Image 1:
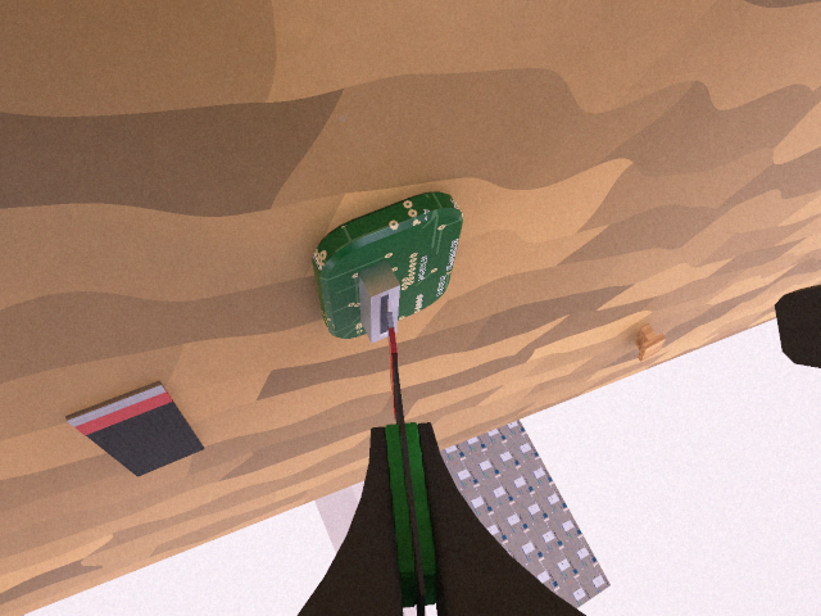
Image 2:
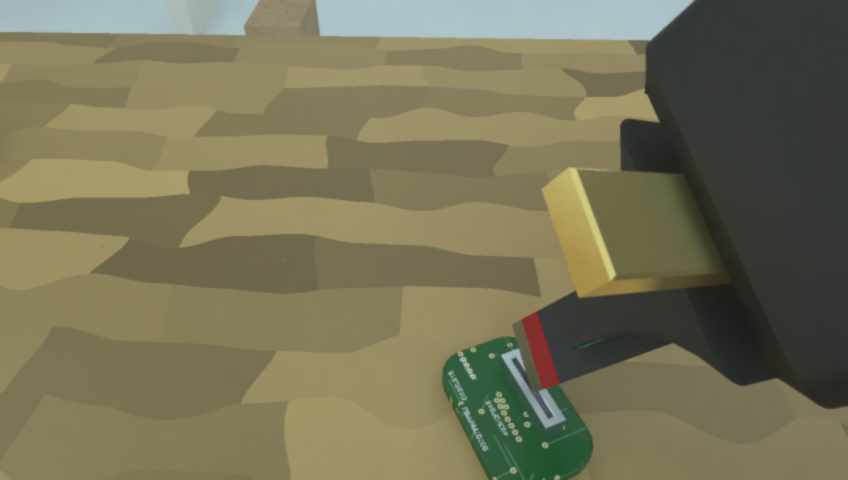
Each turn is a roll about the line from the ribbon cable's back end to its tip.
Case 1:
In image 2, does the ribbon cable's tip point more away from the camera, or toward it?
away
